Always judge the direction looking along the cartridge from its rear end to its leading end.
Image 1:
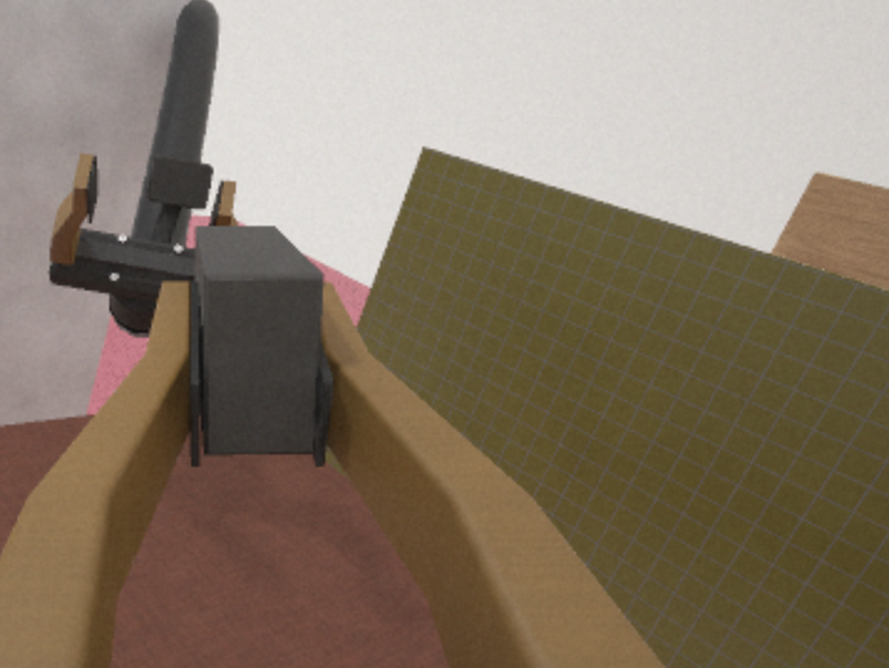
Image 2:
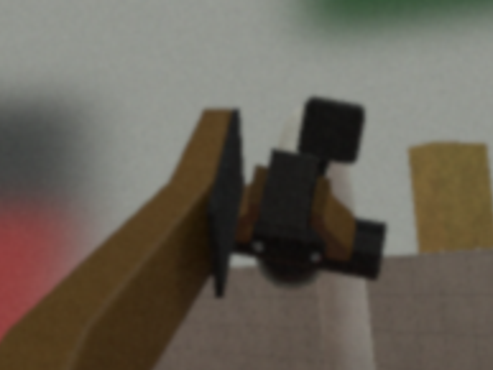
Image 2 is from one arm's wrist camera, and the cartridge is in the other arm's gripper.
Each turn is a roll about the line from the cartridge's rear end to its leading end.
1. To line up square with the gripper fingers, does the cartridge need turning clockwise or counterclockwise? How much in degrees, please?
0°
